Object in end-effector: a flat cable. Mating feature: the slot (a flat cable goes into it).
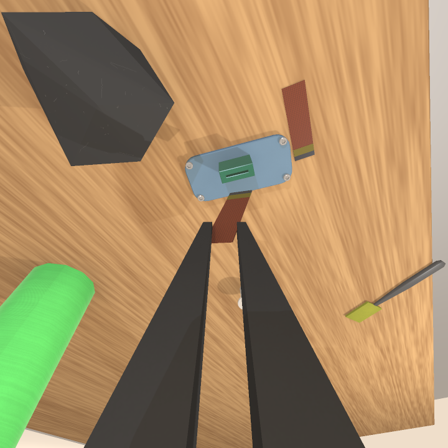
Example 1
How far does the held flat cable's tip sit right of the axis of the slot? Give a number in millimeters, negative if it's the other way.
+0.5
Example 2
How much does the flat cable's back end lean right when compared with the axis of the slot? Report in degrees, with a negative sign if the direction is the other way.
-16.9
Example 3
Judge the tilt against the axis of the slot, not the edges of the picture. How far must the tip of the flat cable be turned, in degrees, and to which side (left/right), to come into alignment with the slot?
16.9 degrees, left
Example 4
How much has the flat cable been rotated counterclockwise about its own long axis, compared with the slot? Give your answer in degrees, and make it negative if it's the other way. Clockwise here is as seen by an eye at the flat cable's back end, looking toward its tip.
+2.0
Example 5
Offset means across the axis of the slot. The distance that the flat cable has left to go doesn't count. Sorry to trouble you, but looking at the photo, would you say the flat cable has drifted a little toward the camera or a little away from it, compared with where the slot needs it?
away
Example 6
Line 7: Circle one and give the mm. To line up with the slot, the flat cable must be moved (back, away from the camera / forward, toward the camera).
Forward, toward the camera, 6.1 mm
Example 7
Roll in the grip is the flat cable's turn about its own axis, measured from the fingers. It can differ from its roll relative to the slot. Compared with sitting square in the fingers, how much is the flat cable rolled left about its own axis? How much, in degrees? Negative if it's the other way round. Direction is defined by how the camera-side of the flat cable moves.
+16.5
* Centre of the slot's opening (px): (237, 173)
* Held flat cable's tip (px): (240, 191)
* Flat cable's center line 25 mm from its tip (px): (232, 210)
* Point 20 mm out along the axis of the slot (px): (239, 185)
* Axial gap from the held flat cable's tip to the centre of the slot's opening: 18.7 mm
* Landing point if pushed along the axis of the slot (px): (238, 180)
